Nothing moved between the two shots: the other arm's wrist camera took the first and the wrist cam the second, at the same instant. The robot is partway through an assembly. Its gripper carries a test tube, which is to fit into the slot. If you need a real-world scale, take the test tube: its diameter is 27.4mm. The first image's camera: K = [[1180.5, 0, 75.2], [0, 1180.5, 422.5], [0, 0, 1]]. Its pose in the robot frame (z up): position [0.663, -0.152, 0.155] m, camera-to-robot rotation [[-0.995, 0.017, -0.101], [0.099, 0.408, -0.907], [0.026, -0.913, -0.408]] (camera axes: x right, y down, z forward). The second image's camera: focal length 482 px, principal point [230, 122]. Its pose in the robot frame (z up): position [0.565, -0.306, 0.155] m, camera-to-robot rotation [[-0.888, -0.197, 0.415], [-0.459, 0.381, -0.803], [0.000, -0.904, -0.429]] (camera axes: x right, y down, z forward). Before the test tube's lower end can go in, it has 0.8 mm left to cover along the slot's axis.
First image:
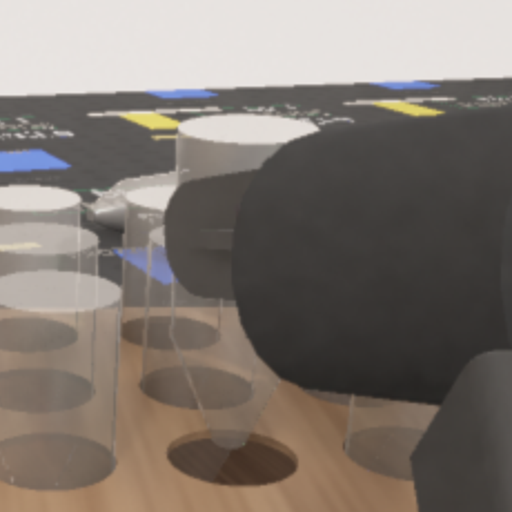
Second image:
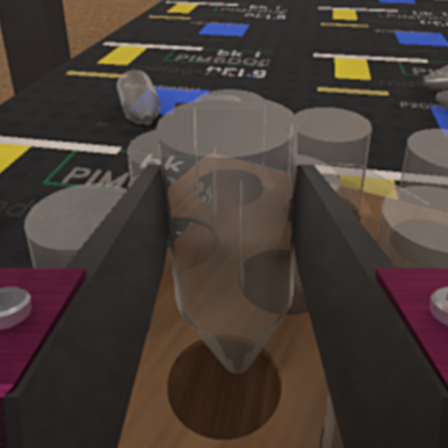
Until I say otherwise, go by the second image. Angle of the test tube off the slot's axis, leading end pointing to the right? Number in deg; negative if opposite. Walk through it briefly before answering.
Leading end at [237, 361]
50 mm back along its center line: [230, 200]
If it were straight, that would be at [238, 199]
The difference has a component of 8.4 px to the left
At about 4.7 px/mm, that's 8.4 / 4.7 = 1.8 mm
Its top leans asin(1.8 / 50) = 2° that way, so its leading end points to the right
=> 2
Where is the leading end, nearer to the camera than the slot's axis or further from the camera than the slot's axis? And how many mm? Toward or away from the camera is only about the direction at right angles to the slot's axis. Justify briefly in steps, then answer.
The second image: leading end at [237, 361], slot at [224, 381]
The first image: leading end at [229, 441], slot at [232, 456]
Let g be the gap along the axis, d the offset away from the second image's camera, and s the offset to the right in the second image
s ≈ 3.3 mm
In the second image it looks 4.5 mm out along the axis: 0.59 g + 0.81 d - 0.02 s = 4.5
In the first image it looks 3.2 mm out along the axis: 0.9 g + 0.32 d + 0.29 s = 3.2
Solving: g = 0.7 mm, d = 5.2 mm
=> Further, 5.2 mm
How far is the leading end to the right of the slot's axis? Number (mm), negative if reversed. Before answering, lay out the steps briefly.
Leading end at [237, 361], slot at [224, 381]
Gap along the axis ≈ 0.8 mm
Pushed straight in, it lands at [237, 363]
Its miss has a component of 13.0 px to the right
Scale that way ≈ 3.95 px/mm
Offset = 13.0 / 3.95 = 3.3 mm
=> 3.3
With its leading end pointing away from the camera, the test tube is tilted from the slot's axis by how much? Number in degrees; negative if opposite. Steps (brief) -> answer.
If it were straight, the test tube would be seen about 38° from end-on
It's seen about 38° from end-on
Its top leans 38 - 38 = 0°
=> 0
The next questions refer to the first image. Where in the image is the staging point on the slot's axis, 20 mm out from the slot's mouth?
[239, 370]
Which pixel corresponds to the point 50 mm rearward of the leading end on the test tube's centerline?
[242, 219]
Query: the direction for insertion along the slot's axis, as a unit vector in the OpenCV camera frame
[-0.03, 0.91, 0.41]
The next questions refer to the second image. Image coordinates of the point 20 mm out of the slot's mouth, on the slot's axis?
[223, 323]
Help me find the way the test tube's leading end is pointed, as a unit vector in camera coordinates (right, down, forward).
[0.04, 0.90, 0.43]
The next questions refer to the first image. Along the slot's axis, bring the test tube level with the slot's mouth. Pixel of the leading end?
[228, 444]
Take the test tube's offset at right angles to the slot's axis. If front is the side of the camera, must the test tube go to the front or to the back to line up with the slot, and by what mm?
To the front, 6.0 mm.
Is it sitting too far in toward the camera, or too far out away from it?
Too far out away from it
